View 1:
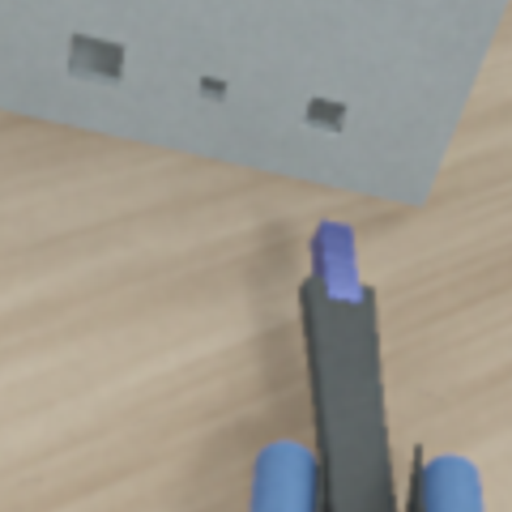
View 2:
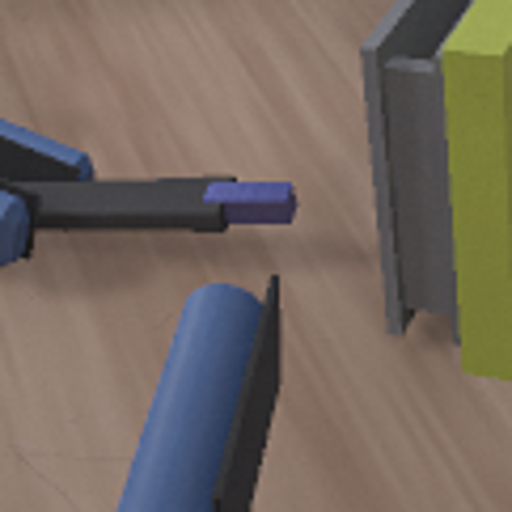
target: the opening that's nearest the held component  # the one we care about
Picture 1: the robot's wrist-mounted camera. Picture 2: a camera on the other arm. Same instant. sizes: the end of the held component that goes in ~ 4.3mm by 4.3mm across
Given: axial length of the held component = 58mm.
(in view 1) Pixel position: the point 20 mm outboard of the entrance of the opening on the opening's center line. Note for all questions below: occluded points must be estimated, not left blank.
(317, 214)
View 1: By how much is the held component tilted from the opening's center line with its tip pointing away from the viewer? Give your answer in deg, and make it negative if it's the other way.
-6.1
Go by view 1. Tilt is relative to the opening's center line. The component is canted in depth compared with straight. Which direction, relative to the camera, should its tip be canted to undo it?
Away from the camera
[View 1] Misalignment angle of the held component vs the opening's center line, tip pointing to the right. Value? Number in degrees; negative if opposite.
-7.4
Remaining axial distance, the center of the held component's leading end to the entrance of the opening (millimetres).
19.9 mm
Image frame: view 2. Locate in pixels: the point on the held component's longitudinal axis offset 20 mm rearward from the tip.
(161, 204)
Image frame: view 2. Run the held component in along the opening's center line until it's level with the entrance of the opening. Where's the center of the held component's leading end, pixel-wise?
(420, 221)
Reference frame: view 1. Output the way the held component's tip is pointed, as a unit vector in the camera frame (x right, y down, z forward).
[-0.10, -0.85, 0.51]
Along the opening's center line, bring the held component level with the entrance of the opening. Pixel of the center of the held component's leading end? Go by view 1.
(336, 135)
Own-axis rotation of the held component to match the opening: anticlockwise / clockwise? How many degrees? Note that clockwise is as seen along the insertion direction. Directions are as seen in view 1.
Unclear from this view: somewhere between 6.0 degrees clockwise and 30.0 degrees anticlockwise. I'd look again from closer, or from another side.
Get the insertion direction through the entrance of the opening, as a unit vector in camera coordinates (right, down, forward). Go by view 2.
[0.97, 0.15, -0.20]
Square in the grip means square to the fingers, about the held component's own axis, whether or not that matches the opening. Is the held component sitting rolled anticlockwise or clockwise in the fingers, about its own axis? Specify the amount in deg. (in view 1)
Hard to tell from this view: somewhere between 28.0 degrees clockwise and 8.0 degrees anticlockwise. A closer look or another angle would help.
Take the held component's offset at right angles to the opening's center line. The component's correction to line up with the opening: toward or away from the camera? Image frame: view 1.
Toward
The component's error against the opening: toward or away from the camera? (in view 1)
Away
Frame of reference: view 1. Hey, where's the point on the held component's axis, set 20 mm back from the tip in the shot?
(343, 358)
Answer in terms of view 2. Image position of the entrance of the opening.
(424, 196)
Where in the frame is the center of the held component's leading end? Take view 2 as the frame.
(291, 202)
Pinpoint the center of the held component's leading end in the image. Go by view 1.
(330, 232)
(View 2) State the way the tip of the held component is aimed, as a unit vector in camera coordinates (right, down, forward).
[0.99, 0.00, -0.13]
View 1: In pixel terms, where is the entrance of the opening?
(324, 116)
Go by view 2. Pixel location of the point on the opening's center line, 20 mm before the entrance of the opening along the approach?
(295, 178)
